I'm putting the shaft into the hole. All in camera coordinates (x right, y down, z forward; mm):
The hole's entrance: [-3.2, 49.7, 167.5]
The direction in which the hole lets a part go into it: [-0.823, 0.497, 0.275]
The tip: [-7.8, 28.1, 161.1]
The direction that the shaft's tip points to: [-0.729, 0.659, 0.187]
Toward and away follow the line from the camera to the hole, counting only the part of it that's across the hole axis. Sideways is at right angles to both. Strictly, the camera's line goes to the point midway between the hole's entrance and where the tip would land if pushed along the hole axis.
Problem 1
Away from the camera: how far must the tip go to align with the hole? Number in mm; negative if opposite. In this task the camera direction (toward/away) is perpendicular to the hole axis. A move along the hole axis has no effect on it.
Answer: +8
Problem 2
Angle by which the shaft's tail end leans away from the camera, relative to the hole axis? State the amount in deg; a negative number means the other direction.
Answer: +3
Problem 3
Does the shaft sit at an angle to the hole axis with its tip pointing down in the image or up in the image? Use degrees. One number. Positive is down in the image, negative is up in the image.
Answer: +12
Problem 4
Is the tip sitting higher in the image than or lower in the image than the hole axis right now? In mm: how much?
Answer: higher, 20 mm
